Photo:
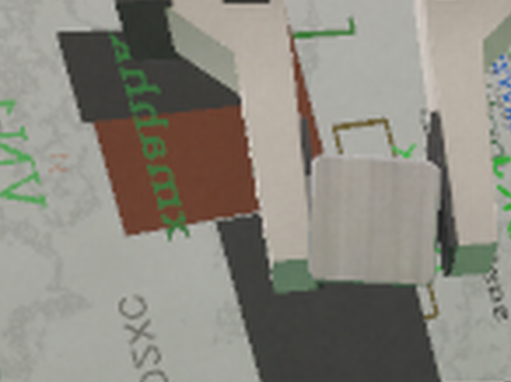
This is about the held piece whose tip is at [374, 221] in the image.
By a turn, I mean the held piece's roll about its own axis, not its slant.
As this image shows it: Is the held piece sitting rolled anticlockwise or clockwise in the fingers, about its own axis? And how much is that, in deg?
Clockwise, 8 deg
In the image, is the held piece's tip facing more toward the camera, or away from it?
Toward
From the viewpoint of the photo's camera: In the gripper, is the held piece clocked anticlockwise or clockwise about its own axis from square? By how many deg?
Clockwise, 8 deg
